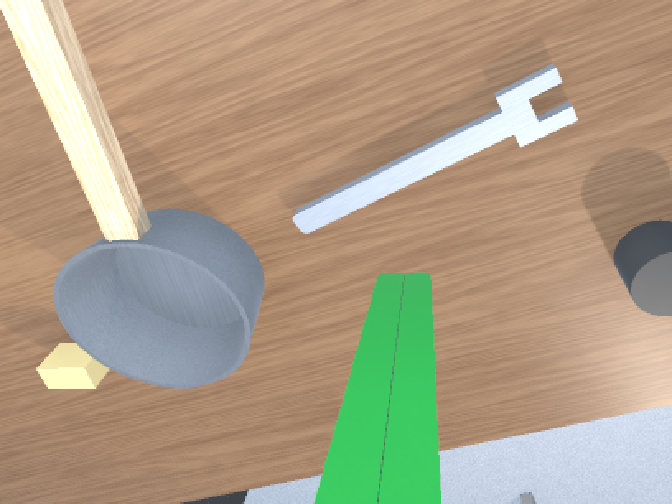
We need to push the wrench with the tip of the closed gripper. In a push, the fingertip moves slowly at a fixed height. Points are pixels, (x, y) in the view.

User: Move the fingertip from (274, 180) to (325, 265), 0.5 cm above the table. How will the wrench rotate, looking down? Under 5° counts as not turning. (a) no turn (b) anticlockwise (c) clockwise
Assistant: b
